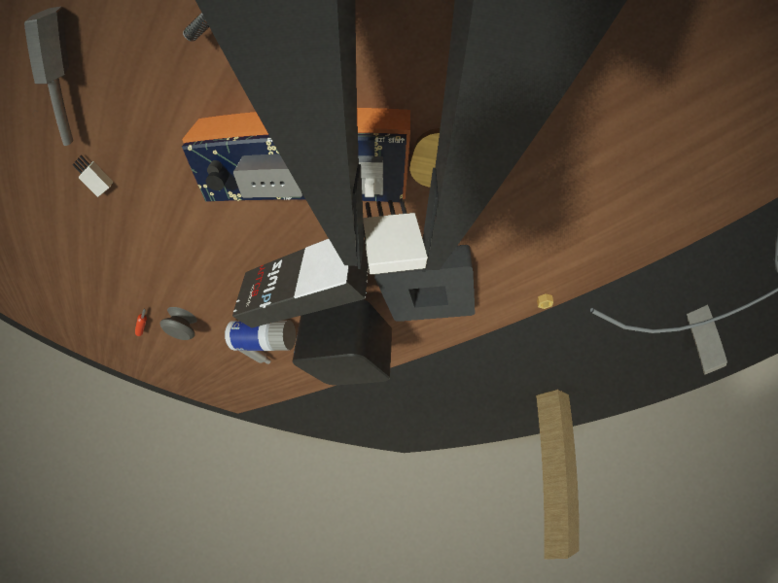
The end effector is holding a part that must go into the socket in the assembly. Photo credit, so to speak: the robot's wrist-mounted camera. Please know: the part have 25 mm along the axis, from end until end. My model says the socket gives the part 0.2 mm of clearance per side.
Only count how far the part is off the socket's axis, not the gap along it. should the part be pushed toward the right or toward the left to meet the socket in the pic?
toward the left
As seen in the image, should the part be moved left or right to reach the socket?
Left
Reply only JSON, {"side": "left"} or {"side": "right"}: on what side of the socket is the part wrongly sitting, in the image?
{"side": "right"}
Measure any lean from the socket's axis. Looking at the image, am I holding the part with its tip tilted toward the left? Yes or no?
Yes
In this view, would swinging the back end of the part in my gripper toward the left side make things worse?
No
